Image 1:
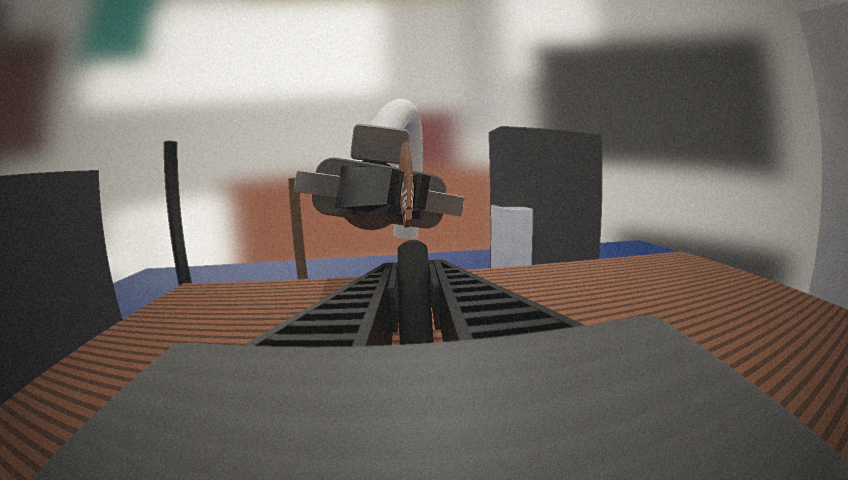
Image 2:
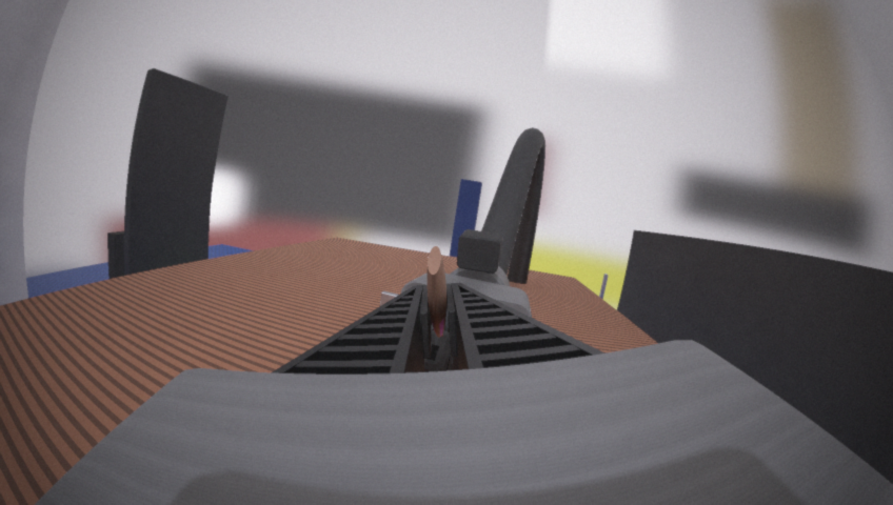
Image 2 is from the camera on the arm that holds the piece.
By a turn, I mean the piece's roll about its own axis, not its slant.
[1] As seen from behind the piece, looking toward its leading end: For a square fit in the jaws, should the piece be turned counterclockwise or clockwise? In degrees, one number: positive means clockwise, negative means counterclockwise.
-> -7
